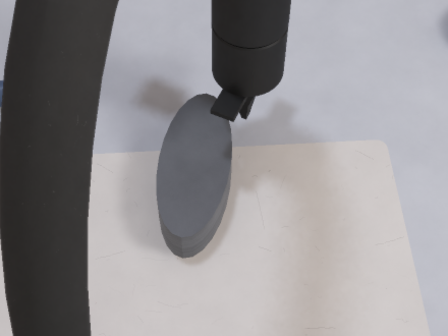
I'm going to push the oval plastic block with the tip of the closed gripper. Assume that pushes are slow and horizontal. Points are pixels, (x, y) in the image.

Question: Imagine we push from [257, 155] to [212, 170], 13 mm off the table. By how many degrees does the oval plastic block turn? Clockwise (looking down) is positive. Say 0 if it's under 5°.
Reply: 0
